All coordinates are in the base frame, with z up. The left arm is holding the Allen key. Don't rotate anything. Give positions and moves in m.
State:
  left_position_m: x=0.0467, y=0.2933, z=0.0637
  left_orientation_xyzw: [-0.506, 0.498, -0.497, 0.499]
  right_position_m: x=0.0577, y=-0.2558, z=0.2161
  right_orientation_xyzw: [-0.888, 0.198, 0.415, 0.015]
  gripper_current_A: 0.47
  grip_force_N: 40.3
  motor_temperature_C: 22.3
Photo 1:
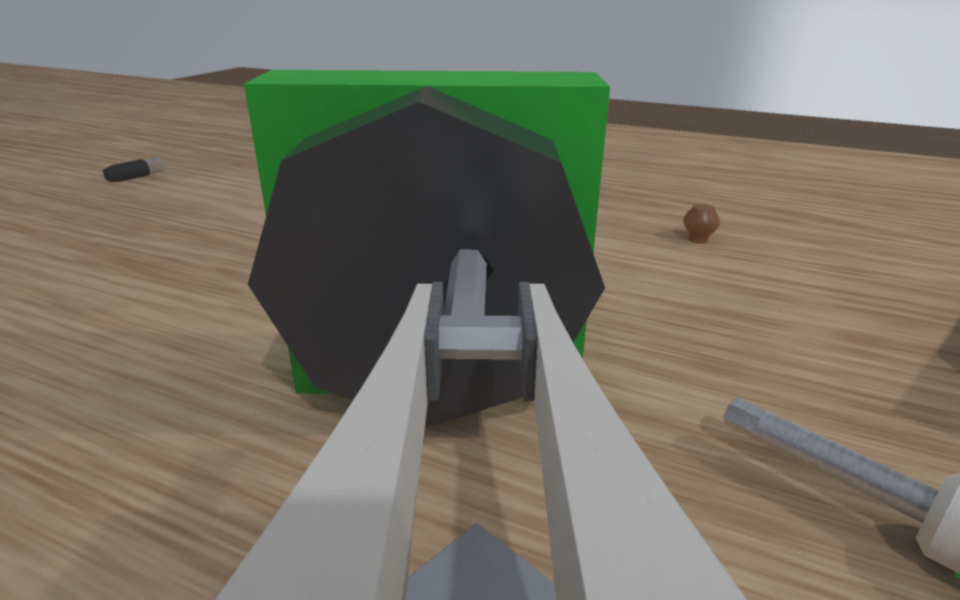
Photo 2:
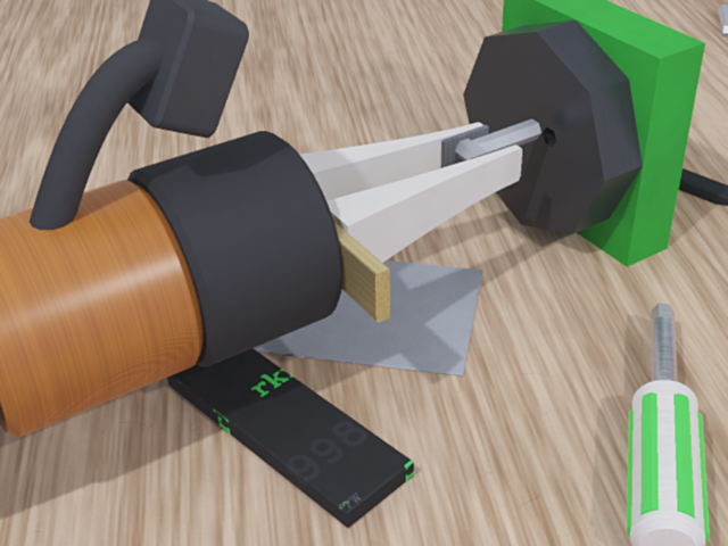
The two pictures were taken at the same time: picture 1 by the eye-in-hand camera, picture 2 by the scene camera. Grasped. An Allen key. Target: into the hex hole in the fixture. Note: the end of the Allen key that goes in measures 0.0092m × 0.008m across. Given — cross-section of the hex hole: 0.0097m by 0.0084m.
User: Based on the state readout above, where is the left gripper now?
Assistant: x=0.0467, y=0.2933, z=0.0637
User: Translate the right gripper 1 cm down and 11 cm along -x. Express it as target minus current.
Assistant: x=-0.1100, y=0.0000, z=-0.0100
